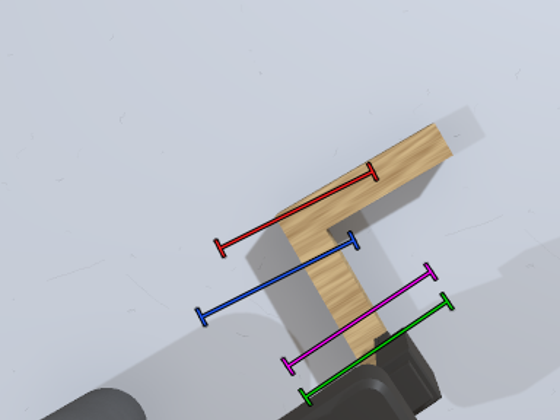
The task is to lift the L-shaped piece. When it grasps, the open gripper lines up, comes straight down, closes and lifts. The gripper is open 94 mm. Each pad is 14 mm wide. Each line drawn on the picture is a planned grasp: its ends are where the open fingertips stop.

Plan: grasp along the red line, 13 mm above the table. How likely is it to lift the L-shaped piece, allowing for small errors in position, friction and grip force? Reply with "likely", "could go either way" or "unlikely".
unlikely
